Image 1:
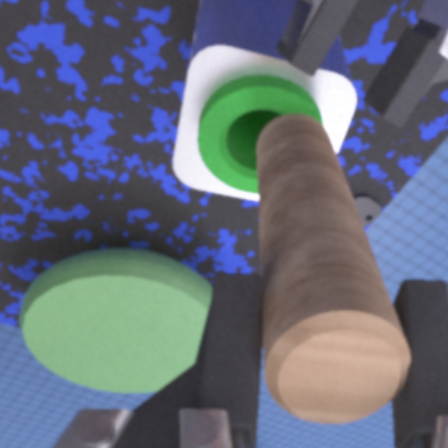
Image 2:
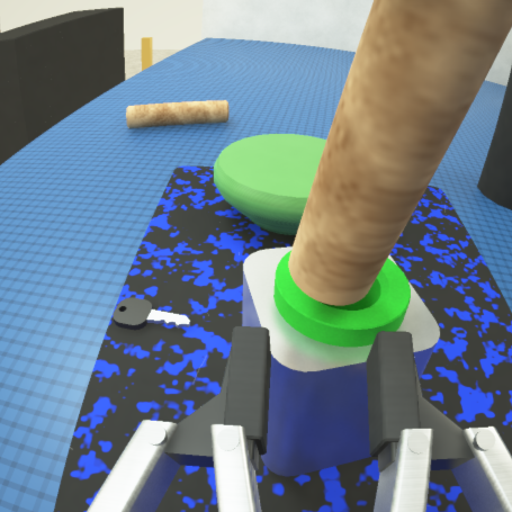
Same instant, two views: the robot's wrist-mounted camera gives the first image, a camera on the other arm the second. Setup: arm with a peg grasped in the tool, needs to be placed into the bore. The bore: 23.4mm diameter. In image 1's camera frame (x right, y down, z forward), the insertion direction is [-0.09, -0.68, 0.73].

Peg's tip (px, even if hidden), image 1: (294, 148)
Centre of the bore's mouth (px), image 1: (262, 145)
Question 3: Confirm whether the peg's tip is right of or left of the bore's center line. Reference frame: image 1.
Right
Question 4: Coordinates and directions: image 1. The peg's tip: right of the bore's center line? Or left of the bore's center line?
Right
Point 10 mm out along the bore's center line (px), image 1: (263, 163)
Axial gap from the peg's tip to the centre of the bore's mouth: 7.8 mm
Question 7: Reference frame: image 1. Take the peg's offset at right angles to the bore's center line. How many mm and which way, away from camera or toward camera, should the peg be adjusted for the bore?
3.3 mm away from the camera.
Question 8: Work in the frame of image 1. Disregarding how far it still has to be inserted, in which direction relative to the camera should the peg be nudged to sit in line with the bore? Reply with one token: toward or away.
away
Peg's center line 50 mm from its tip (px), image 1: (309, 224)
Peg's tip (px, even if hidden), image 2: (329, 274)
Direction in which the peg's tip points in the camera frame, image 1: [-0.11, -0.49, 0.87]
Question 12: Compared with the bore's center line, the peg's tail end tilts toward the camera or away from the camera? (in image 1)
Toward
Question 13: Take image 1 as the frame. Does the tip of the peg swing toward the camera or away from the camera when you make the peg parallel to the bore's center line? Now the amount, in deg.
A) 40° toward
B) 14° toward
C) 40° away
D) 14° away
B
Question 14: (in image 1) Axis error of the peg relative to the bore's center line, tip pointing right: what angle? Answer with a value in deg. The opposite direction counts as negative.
-1
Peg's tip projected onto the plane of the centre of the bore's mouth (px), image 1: (292, 134)
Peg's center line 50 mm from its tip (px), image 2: (397, 116)
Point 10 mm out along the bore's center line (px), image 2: (350, 251)
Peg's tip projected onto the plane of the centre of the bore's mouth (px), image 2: (325, 295)
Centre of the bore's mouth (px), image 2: (344, 278)
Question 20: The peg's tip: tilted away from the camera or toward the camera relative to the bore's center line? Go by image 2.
Away
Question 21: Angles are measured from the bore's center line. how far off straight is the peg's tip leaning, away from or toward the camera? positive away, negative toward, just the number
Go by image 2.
+11°
